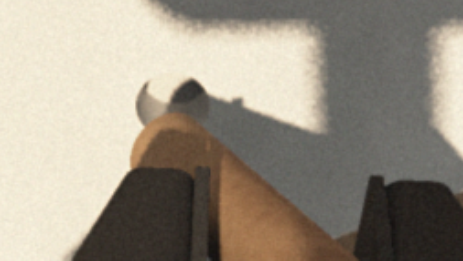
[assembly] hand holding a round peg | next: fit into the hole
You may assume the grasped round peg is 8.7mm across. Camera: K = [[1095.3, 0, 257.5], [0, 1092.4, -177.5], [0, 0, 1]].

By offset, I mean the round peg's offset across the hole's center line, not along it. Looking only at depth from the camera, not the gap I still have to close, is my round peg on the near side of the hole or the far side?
It's on the near side.
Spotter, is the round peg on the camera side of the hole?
Yes
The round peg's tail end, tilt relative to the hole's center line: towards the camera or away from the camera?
towards
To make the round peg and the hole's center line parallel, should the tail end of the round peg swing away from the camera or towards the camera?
away
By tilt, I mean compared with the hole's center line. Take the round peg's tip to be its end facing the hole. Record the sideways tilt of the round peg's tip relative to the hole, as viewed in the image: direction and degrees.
Left, 29°
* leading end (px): (167, 151)
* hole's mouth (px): (172, 105)
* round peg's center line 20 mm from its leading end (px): (265, 244)
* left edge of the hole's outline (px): (135, 103)
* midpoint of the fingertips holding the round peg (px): (281, 226)
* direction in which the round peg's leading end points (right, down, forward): [-0.52, -0.17, 0.84]
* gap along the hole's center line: 13.9 mm
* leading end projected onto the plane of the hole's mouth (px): (172, 85)
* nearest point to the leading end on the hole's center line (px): (167, 174)
